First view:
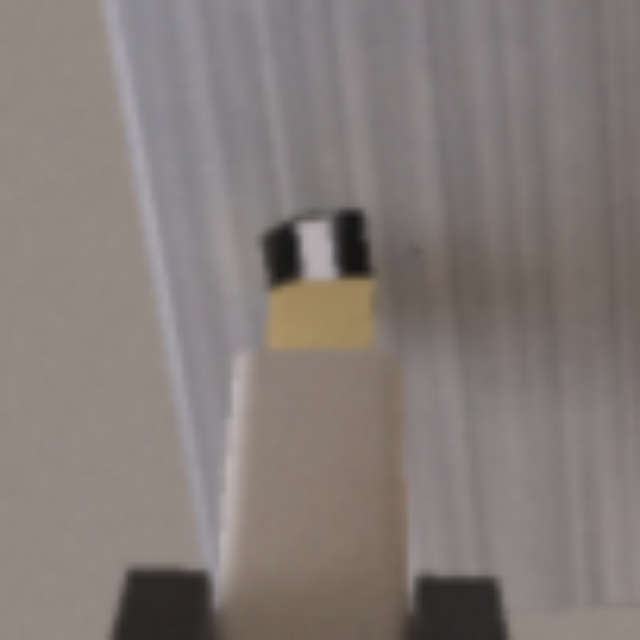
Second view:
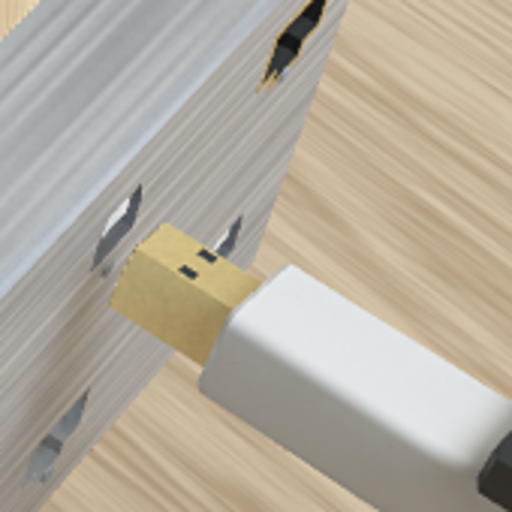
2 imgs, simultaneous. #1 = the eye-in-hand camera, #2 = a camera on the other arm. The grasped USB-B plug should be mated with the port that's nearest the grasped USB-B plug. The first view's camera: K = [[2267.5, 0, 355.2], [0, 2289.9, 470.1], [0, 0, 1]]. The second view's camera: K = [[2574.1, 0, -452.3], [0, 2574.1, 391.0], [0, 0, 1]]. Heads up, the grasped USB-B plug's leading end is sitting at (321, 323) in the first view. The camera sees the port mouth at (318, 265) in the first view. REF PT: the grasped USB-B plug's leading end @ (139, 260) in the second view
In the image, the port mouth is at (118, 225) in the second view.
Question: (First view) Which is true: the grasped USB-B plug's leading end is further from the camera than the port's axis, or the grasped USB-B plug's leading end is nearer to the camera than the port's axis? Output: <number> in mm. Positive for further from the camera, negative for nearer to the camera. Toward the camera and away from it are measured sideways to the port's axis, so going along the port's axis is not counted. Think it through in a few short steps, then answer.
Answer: The first view: tip at (321, 323), port at (318, 265)
The second view: tip at (139, 260), port at (118, 225)
Let g be the gap along the axis, d the offset away from the first view's camera, and s the offset to the right in the first view
s ≈ 0.5 mm
In the first view it looks 4.1 mm out along the axis: 0.47 g + 0.88 d = 4.1
In the second view it looks 3.5 mm out along the axis: 0.97 g - 0.18 d + 0.14 s = 3.5
Solving: g = 4.0 mm, d = 2.5 mm
Answer: 2.5
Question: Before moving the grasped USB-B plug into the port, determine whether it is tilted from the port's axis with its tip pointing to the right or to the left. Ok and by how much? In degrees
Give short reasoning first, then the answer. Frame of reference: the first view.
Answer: Tip at (321, 323)
30 mm back along its center line: (313, 592)
If it were straight, that would be at (305, 569)
The difference has a component of 9.4 px to the right
At about 16.41 px/mm, that's 9.4 / 16.41 = 0.6 mm
Its tail end leans asin(0.6 / 30) = 1° that way, so its tip points to the left
Answer: Left, 1°
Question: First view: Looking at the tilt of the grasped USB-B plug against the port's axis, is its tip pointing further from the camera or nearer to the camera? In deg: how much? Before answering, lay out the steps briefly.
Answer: If it were straight, the grasped USB-B plug would be seen about 30° from end-on
It's seen about 33° from end-on
Its tail end leans 33 - 30 = 3° further from the camera, so its tip points nearer to the camera
Answer: Nearer, 3°
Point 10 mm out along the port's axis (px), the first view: (313, 334)
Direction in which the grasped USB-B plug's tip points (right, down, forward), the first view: [0.00, -0.59, 0.80]
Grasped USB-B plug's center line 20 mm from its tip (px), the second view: (310, 370)
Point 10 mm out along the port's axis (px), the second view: (205, 274)
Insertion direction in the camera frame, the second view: [-0.77, -0.51, 0.37]
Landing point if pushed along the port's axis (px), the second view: (105, 240)
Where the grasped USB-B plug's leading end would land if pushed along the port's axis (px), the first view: (322, 296)
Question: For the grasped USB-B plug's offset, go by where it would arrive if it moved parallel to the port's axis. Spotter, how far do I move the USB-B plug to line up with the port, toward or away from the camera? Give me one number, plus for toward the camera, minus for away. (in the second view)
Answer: -1.7 mm
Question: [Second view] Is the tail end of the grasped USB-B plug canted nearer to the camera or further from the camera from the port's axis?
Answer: Nearer
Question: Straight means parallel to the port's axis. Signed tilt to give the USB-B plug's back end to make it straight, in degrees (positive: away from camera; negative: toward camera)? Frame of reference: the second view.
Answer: +2°
